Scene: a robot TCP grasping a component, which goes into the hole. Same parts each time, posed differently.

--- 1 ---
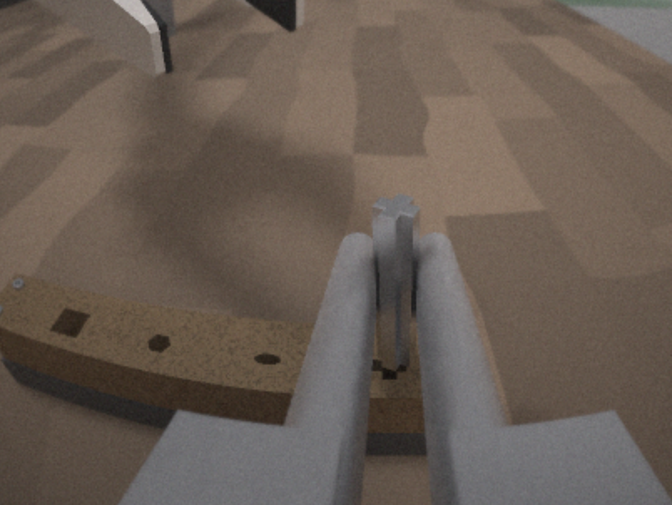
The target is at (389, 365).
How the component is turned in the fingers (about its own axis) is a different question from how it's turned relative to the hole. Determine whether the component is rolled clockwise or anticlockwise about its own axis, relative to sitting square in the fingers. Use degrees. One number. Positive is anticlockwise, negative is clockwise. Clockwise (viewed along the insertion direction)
-25
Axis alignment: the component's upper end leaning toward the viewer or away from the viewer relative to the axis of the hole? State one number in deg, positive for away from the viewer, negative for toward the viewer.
0
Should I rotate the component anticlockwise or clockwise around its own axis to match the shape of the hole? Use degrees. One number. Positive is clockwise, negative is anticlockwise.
-25
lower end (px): (396, 357)
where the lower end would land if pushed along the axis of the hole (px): (396, 364)

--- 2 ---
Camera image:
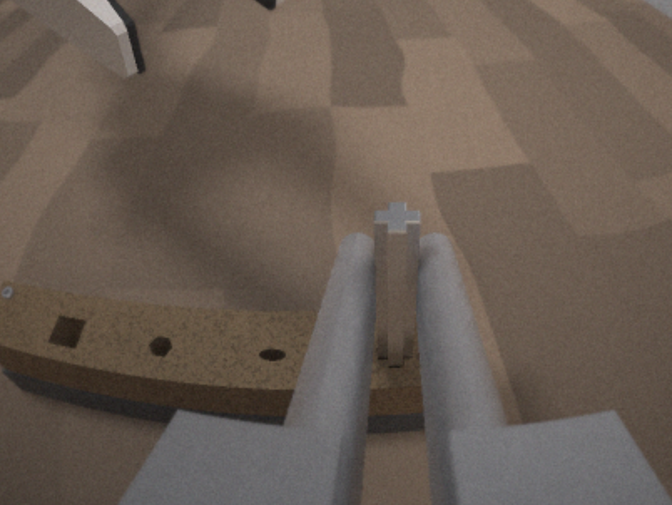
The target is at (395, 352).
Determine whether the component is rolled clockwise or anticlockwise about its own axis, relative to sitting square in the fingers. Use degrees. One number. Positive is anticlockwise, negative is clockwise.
0
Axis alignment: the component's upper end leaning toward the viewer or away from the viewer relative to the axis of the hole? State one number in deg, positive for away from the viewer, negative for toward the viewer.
3
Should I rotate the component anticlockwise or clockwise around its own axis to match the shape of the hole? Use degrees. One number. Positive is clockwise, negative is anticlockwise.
-4
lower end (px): (395, 352)
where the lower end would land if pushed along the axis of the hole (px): (395, 353)

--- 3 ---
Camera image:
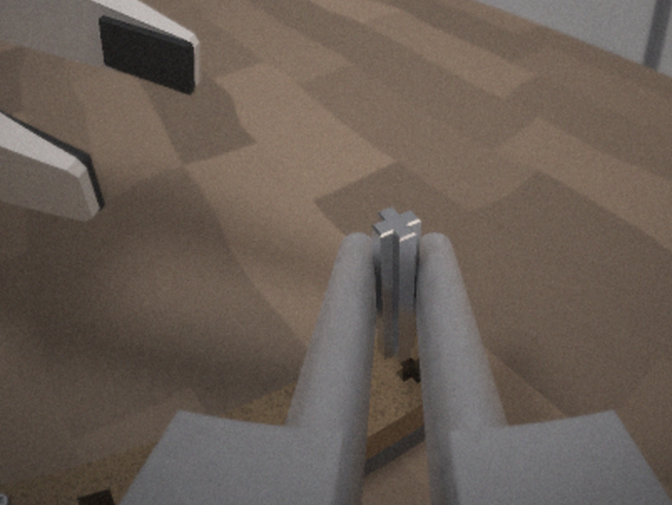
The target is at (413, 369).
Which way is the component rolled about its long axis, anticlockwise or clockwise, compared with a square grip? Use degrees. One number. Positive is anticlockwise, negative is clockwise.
30
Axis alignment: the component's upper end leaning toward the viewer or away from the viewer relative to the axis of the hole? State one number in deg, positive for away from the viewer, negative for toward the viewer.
0
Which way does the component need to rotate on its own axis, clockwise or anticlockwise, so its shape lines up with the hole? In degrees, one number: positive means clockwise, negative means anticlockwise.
-6
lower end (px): (396, 348)
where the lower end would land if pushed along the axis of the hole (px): (396, 368)

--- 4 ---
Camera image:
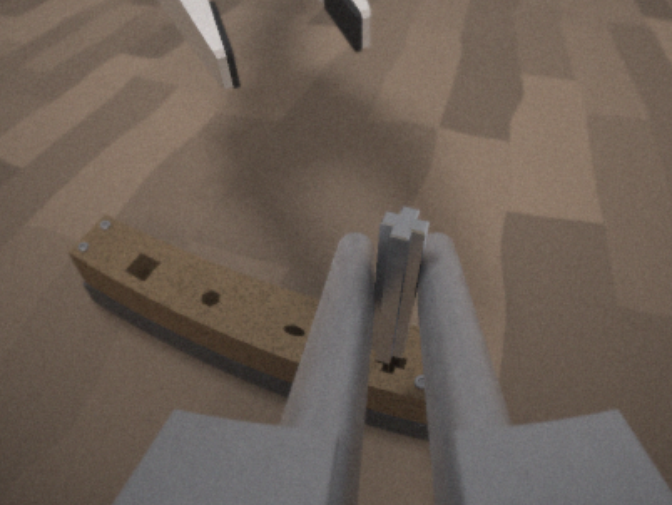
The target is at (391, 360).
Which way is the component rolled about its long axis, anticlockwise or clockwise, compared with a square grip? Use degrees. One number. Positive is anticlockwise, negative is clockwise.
-16
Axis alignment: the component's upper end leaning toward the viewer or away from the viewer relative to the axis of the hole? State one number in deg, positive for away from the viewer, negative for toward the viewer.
0
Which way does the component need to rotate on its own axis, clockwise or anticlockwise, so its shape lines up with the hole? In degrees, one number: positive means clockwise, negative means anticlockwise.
1
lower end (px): (387, 349)
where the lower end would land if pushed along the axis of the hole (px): (387, 380)

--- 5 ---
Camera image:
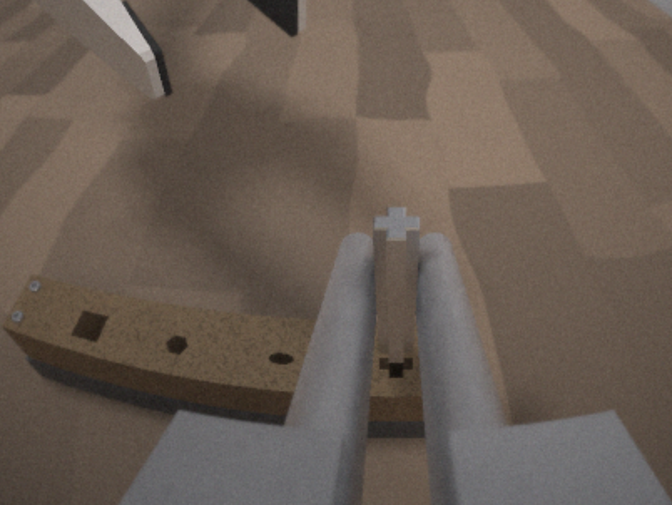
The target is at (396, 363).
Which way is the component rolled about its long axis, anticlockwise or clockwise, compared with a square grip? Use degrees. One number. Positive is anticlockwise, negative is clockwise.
0
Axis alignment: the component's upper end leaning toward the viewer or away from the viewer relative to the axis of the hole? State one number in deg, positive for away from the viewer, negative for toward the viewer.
0
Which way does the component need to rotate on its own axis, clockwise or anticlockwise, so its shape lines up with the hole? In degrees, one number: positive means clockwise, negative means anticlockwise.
0
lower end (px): (396, 348)
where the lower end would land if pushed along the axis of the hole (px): (396, 363)

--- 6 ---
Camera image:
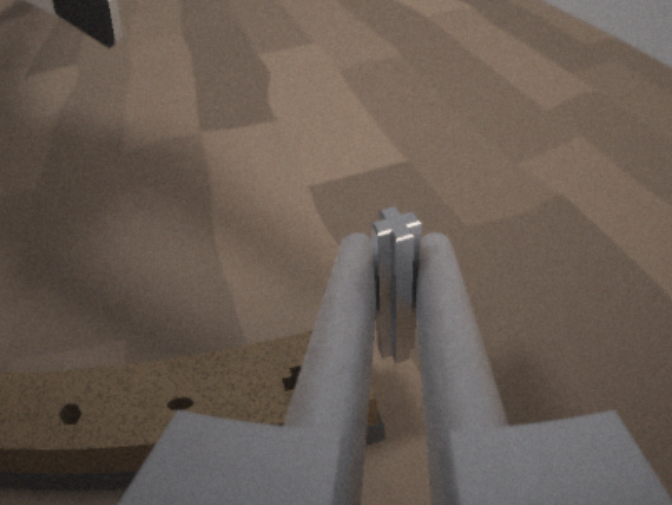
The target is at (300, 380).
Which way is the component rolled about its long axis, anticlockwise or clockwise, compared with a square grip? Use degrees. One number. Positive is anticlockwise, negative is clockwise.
22
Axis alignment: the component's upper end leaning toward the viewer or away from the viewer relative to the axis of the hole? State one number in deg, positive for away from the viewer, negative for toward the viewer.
0
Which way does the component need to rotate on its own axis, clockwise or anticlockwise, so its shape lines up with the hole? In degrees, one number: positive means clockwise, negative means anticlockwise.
1
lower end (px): (396, 348)
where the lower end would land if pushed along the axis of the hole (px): (396, 349)

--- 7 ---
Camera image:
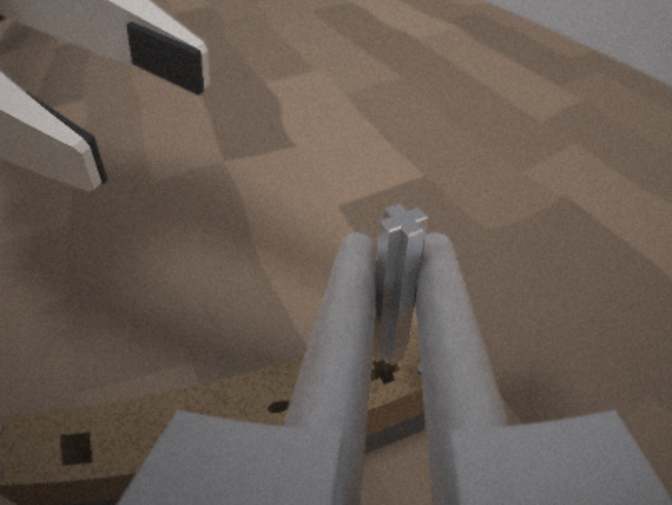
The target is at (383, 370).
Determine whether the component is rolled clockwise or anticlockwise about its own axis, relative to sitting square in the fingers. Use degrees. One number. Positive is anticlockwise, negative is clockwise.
31
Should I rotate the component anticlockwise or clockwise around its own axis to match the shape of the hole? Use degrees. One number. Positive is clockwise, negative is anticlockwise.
5
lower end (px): (388, 350)
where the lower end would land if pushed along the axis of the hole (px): (390, 381)

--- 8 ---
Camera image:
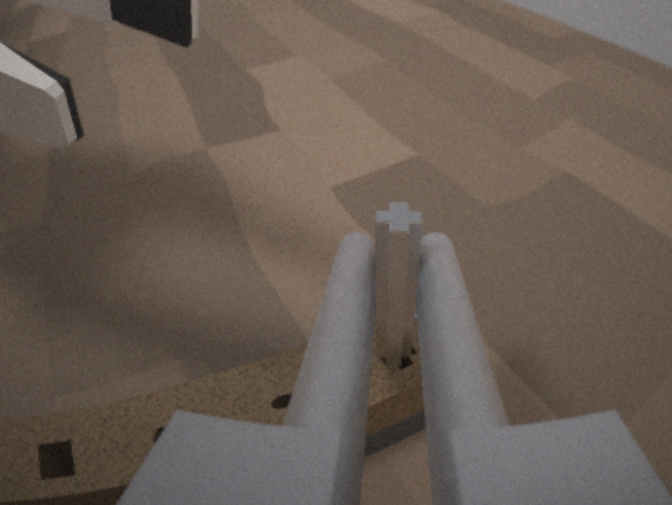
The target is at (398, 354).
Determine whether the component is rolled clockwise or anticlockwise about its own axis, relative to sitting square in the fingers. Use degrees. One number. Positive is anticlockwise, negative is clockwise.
0
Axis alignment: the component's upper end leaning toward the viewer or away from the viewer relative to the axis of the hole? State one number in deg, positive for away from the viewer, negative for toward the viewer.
1
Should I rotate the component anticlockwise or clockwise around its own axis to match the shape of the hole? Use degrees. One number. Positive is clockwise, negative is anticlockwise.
-29
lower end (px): (393, 352)
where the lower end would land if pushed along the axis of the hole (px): (393, 355)
